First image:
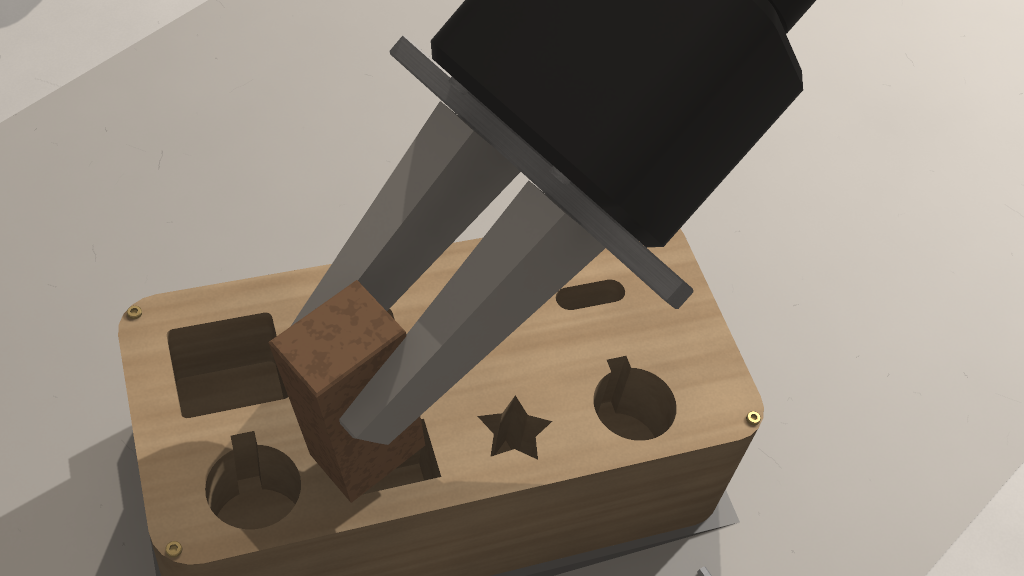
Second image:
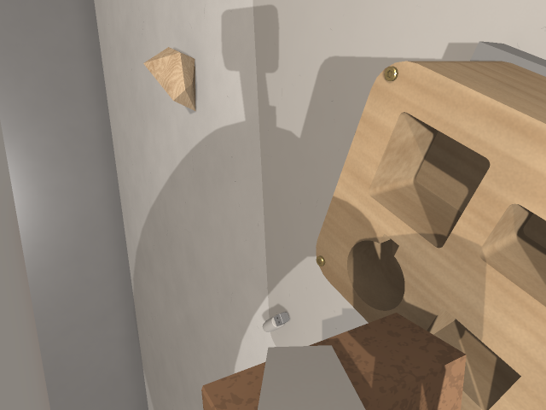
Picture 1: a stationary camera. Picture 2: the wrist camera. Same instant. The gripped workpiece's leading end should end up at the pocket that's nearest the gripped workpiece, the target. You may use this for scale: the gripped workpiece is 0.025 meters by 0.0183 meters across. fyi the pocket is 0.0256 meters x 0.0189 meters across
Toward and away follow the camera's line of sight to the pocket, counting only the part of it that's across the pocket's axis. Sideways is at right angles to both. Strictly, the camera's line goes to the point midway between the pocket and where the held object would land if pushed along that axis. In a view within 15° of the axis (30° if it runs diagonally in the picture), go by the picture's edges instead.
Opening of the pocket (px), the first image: (387, 457)
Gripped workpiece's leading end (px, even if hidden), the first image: (367, 450)
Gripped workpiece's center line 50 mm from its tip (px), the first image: (345, 365)
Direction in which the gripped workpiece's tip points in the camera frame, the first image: [0.00, 0.51, 0.86]
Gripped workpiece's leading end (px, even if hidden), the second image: (427, 358)
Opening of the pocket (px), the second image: (463, 359)
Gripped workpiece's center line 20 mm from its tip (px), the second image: (375, 382)
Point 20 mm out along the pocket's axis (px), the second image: (424, 390)
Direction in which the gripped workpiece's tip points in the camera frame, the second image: [0.88, -0.16, 0.45]
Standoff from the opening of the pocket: 8.9 mm
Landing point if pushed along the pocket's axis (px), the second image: (444, 346)
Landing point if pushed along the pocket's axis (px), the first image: (367, 466)

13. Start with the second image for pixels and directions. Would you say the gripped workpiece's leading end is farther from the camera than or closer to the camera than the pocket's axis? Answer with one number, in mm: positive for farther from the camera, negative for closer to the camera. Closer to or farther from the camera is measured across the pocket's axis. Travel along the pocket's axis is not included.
2.6

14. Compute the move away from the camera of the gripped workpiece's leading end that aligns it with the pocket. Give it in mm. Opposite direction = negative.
-2.6

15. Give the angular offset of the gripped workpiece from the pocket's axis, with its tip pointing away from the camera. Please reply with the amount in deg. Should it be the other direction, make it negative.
-4.6

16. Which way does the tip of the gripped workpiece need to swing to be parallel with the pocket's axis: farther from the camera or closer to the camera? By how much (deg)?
Farther, 4.6°

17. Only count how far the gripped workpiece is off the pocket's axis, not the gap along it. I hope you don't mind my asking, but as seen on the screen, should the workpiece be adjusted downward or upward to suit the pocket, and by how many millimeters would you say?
Downward, 5.7 mm

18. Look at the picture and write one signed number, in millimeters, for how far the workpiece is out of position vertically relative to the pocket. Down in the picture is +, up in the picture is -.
-5.7 mm

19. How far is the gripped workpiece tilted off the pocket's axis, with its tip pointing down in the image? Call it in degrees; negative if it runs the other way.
7.4

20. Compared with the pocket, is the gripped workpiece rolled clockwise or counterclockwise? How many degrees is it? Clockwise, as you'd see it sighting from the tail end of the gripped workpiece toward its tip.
Counterclockwise, 24.0°

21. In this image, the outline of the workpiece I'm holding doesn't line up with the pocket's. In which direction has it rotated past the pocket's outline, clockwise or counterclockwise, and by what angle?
Counterclockwise, 24.0°.

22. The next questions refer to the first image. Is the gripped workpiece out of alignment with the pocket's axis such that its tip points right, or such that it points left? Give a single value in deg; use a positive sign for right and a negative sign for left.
6.9
